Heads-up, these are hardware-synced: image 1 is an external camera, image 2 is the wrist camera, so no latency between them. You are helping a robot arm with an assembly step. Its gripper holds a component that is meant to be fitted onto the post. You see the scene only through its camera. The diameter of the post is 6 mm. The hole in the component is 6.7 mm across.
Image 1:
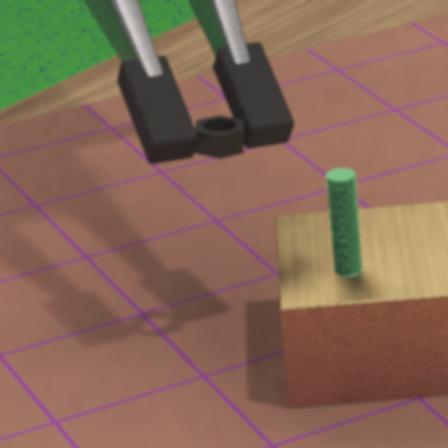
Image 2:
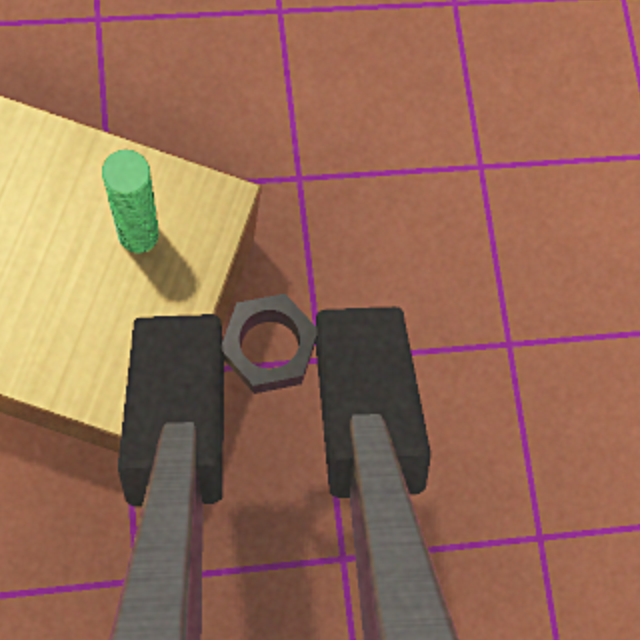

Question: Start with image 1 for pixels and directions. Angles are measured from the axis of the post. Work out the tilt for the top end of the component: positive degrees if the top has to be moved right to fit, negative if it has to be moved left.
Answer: -4.3°
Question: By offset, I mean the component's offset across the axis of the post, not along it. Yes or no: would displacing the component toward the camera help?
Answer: Yes
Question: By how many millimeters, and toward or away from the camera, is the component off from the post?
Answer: 15.6 mm away from the camera.
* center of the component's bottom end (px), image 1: (220, 149)
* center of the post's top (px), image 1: (340, 174)
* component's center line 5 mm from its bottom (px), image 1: (219, 125)
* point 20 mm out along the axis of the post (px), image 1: (333, 78)
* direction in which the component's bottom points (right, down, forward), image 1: [-0.02, 0.86, 0.51]
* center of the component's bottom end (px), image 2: (269, 349)
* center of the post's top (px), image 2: (125, 170)
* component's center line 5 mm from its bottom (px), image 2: (269, 339)
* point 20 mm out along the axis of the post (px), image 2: (108, 84)
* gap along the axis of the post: 0.5 mm
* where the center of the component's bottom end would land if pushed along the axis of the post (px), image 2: (269, 351)
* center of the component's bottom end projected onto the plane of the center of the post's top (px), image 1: (220, 151)
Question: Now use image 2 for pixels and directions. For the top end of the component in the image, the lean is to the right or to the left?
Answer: left
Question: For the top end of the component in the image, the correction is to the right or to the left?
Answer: right
